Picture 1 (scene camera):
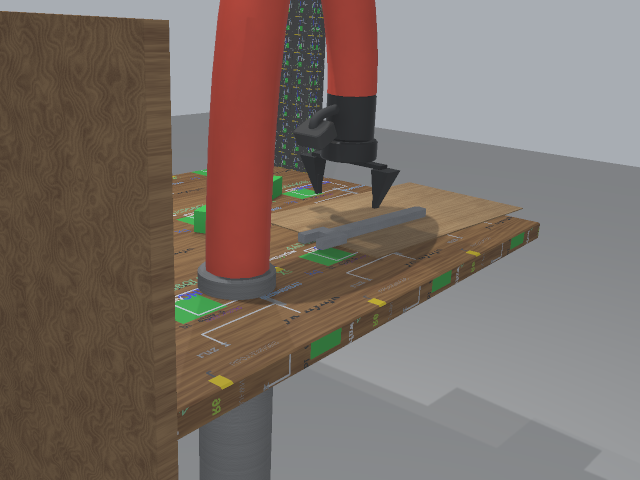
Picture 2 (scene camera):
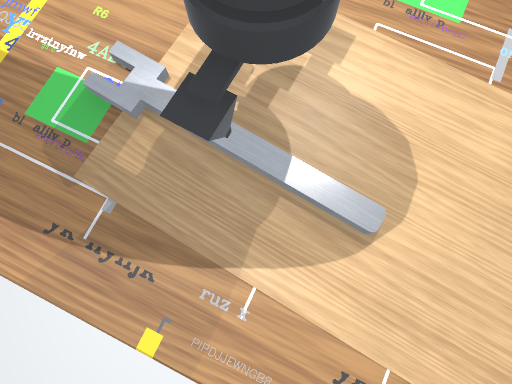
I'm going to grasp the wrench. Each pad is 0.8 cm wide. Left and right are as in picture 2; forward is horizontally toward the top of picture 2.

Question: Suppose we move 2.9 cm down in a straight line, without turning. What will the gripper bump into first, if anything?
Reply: The wrench
